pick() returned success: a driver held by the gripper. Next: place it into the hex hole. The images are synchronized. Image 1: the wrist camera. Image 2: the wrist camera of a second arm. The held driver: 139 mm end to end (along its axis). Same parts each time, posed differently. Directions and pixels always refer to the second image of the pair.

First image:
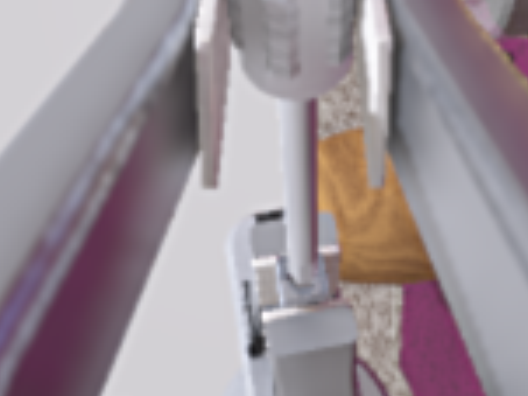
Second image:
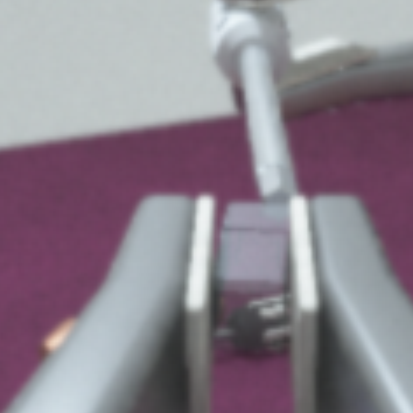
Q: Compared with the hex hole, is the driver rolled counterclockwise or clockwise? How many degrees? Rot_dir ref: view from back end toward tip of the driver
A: 1 deg counterclockwise
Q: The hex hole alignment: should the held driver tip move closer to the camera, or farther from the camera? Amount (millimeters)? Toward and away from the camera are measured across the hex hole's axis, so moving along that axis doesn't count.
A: 0.4 mm farther
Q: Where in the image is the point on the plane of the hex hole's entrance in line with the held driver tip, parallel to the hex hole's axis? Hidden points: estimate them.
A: (275, 236)
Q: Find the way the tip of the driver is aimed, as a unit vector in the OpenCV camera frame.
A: [0.05, 0.44, -0.90]

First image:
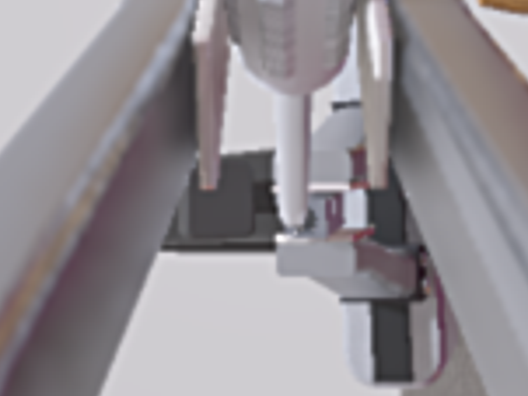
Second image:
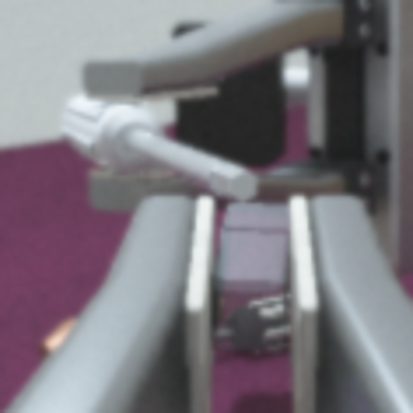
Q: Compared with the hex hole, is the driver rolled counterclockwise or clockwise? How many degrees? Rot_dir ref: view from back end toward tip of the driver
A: 8 deg counterclockwise
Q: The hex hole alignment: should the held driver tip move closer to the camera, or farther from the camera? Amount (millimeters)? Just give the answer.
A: 5.2 mm closer
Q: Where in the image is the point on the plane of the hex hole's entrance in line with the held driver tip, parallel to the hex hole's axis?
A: (225, 263)
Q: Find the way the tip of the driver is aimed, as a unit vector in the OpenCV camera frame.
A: [0.32, 0.20, -0.93]

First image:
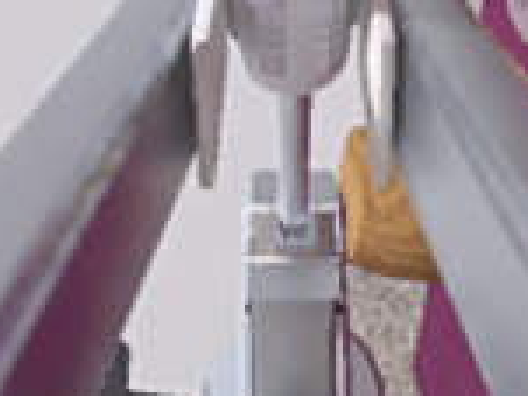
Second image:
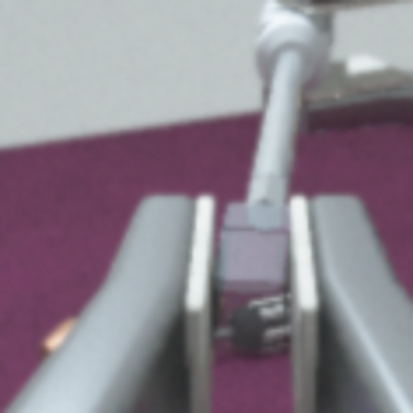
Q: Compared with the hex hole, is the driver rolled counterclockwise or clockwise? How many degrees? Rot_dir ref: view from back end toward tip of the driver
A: 0 deg
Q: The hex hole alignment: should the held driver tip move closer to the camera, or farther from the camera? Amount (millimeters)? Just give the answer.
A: 0.0 mm
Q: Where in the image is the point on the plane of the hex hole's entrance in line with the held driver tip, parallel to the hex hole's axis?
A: (260, 236)
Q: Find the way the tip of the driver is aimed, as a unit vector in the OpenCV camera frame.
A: [-0.08, 0.44, -0.89]

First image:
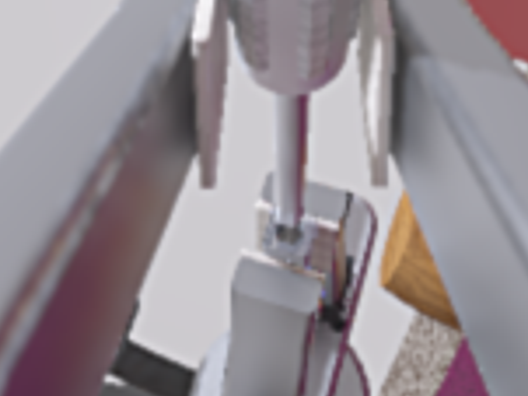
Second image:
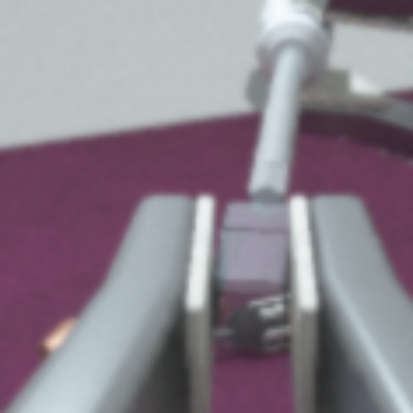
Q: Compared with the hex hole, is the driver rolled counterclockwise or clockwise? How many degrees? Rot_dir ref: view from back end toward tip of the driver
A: 0 deg
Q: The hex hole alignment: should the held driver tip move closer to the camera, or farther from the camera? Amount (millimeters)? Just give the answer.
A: 0.0 mm
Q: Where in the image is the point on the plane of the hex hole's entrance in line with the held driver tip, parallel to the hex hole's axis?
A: (260, 236)
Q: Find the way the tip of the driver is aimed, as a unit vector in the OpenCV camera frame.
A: [-0.08, 0.43, -0.90]
